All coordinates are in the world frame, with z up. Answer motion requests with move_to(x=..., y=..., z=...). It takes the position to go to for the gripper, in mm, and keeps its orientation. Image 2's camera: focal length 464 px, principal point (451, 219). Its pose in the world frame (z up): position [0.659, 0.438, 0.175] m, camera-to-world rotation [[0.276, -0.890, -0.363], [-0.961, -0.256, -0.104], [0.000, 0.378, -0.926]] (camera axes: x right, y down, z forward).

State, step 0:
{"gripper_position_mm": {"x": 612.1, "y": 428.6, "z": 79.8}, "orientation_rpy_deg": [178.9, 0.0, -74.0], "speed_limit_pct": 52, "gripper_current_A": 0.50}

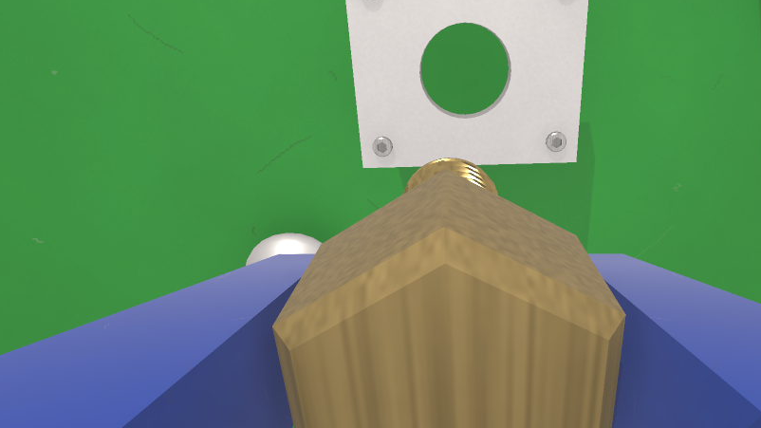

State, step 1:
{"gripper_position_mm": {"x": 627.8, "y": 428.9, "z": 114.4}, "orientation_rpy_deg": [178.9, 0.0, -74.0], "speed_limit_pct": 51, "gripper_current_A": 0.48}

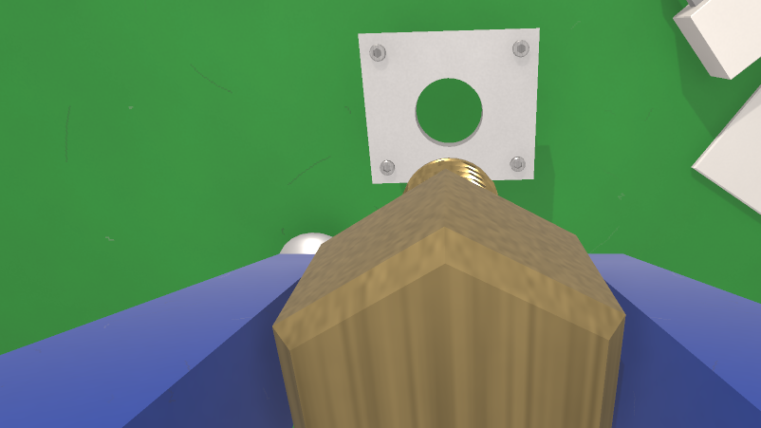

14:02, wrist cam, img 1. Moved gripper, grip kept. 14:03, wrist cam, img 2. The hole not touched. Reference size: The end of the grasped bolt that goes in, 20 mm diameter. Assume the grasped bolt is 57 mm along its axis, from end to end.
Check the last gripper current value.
0.48 A
